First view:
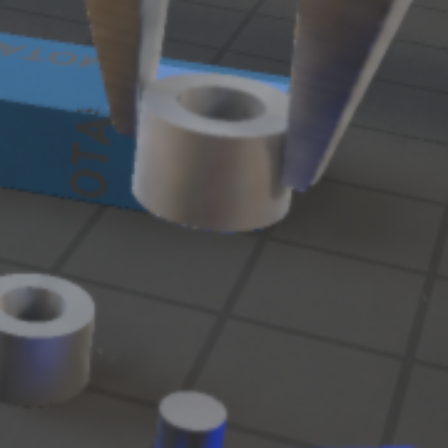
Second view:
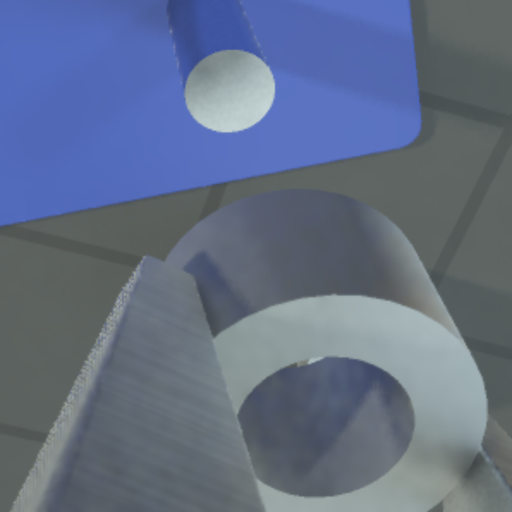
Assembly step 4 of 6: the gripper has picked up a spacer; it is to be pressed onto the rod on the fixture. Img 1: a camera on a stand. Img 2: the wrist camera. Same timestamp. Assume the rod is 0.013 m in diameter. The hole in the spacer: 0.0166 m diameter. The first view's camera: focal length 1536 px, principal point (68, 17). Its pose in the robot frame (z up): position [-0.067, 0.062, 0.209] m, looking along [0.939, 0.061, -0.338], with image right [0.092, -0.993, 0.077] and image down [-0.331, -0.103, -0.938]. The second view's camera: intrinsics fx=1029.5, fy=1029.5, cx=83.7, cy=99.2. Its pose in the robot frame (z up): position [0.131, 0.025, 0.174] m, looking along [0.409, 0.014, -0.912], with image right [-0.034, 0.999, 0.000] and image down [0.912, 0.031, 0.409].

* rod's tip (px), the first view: (193, 410)
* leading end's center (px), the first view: (210, 195)
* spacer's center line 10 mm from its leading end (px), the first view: (216, 147)
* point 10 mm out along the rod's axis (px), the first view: (198, 366)
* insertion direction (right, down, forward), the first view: [-0.08, 0.94, 0.34]
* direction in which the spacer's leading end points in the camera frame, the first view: [-0.08, 0.94, 0.34]
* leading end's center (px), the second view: (286, 306)
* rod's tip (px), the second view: (229, 91)
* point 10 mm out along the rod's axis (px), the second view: (239, 121)
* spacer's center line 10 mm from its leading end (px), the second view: (304, 366)
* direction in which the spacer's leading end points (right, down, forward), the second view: [0.00, -0.41, 0.91]
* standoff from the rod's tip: 43 mm
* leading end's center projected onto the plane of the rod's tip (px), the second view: (234, 133)
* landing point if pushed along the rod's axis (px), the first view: (187, 390)
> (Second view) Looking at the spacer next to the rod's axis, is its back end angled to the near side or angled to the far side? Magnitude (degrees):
0°
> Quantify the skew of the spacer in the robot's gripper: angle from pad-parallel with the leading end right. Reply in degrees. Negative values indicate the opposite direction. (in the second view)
0
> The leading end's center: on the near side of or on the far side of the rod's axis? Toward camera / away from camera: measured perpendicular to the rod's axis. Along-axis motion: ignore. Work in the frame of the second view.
far side
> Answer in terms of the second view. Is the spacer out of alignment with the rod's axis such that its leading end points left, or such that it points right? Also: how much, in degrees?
0°
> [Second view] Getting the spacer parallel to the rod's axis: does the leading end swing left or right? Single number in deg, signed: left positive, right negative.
0
